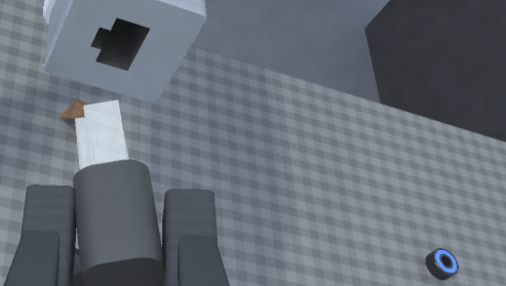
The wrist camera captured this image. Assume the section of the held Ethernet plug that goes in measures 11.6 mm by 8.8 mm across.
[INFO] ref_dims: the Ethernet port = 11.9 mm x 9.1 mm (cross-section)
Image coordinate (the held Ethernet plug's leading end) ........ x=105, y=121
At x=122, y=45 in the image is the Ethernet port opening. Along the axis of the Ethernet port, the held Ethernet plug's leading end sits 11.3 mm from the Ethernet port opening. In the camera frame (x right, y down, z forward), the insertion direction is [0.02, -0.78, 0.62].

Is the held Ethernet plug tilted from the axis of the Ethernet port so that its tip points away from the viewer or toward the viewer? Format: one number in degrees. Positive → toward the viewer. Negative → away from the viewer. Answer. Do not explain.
2

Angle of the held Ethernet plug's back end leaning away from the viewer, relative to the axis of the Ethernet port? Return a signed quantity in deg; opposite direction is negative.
2

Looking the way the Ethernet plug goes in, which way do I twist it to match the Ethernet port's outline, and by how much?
Clockwise, 28°

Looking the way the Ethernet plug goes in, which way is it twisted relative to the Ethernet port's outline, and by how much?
Counterclockwise, 28°

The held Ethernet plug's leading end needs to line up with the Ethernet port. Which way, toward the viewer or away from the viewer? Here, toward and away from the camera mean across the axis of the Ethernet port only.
Toward

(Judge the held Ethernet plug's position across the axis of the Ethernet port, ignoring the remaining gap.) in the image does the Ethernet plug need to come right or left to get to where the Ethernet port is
right

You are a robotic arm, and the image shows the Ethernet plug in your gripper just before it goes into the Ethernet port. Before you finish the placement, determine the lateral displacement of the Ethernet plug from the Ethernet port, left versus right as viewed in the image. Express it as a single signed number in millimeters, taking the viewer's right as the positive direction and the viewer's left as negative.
-2.7 mm

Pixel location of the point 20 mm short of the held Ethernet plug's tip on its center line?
x=115, y=206

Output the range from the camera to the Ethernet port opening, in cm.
15.2 cm

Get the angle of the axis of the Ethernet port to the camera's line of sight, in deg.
41

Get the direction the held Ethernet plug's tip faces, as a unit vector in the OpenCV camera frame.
[-0.11, -0.80, 0.59]

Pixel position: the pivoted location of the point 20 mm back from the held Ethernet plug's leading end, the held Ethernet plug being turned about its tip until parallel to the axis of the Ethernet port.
x=101, y=204

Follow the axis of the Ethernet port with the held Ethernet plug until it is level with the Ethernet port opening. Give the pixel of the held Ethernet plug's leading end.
x=107, y=80

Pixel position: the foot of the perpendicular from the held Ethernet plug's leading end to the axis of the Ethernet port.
x=121, y=86
